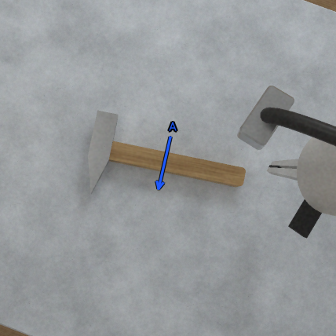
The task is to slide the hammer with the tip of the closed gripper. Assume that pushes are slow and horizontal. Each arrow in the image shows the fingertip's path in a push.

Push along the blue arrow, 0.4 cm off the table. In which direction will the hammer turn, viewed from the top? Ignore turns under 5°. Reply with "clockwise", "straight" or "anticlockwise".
clockwise
